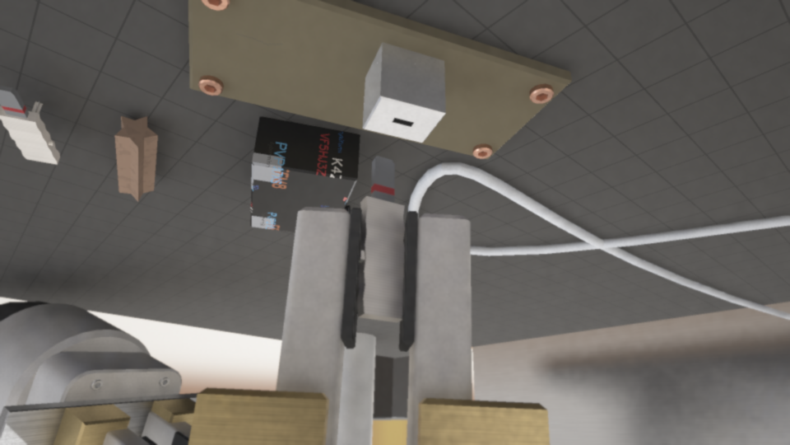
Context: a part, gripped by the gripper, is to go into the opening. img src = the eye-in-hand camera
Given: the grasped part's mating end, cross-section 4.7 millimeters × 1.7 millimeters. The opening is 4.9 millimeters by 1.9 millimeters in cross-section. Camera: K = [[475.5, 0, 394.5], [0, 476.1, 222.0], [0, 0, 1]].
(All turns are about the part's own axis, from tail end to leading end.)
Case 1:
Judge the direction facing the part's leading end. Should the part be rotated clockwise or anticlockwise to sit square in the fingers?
clockwise

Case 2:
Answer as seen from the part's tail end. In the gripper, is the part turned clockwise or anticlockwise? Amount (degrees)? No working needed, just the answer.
clockwise, 25 degrees

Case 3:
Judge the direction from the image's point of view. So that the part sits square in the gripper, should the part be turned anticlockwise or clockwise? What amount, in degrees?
anticlockwise, 25 degrees

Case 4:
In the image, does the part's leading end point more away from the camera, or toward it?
away
